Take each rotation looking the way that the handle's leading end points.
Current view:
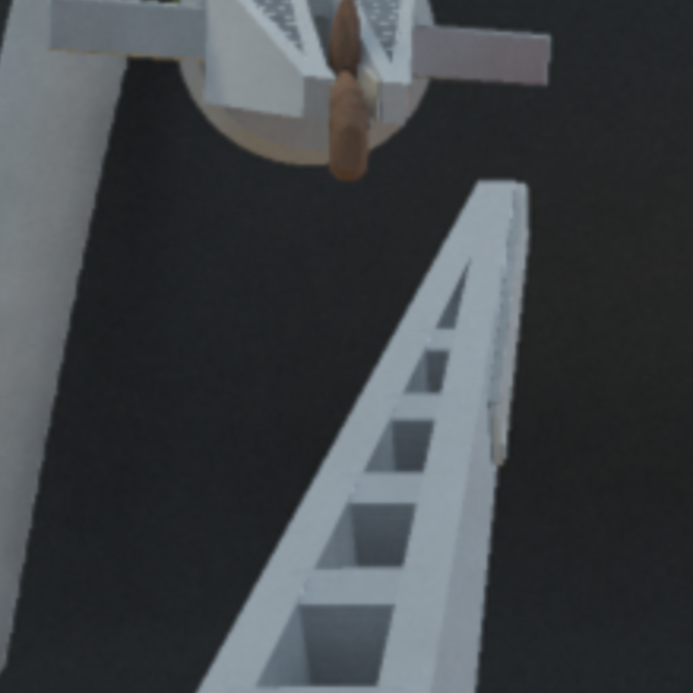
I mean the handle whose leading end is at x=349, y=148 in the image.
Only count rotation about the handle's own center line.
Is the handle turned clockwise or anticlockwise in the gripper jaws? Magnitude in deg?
0.0 deg
